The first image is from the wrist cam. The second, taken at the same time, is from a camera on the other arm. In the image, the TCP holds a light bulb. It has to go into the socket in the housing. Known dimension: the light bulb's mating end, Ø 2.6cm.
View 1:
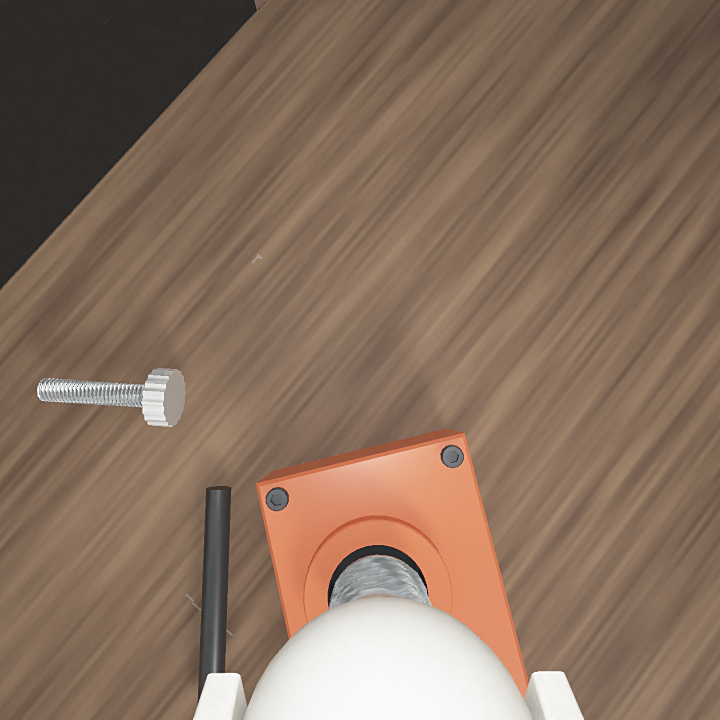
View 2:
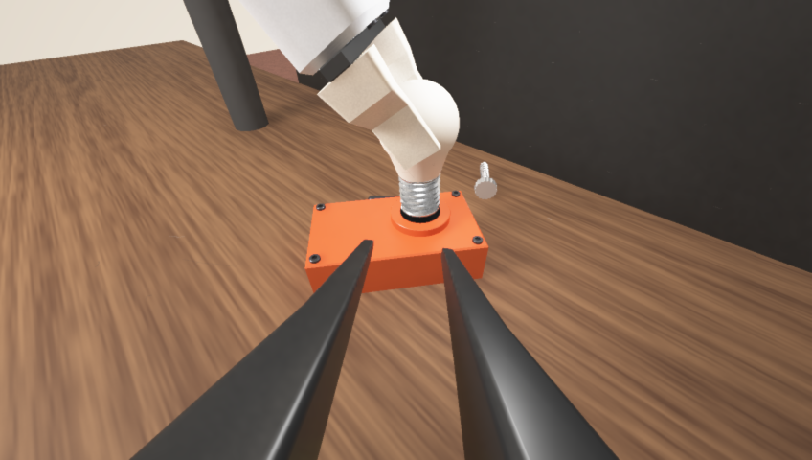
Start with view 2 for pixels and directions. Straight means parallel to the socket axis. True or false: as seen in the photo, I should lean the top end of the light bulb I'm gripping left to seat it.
False
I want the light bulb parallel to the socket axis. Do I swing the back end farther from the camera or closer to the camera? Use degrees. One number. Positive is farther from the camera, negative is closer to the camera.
-1.3
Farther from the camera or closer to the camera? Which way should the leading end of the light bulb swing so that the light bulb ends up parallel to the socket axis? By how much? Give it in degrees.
farther, 1.3°
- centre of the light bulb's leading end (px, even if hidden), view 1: [379, 602]
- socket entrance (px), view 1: [377, 596]
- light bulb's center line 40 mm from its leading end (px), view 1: [384, 702]
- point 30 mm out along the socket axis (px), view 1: [383, 653]
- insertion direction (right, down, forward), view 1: [0.00, 0.10, 0.99]
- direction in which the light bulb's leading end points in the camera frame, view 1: [0.02, 0.06, 1.00]
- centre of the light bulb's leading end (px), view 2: [420, 206]
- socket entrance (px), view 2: [420, 210]
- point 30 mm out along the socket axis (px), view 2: [420, 171]
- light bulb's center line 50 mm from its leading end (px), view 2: [417, 132]
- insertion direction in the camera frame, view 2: [0.02, 0.75, 0.66]
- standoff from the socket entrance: 3.7 mm
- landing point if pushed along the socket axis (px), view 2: [420, 210]
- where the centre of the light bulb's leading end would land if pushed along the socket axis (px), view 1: [378, 596]
